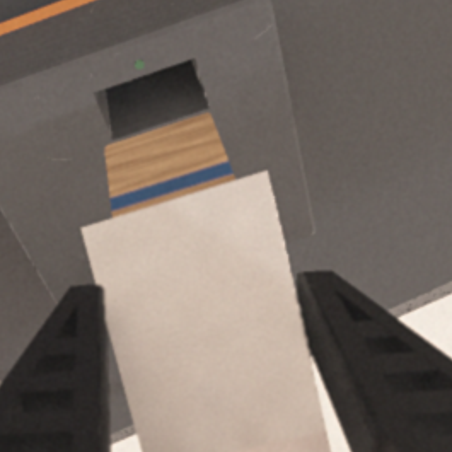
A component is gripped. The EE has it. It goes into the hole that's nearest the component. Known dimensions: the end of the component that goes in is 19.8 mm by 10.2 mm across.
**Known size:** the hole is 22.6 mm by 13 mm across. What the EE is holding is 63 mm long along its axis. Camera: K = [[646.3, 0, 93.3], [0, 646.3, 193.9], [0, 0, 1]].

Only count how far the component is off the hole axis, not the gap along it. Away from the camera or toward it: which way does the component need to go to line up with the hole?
away
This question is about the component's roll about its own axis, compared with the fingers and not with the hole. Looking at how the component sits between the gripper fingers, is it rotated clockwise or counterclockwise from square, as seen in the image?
Counterclockwise
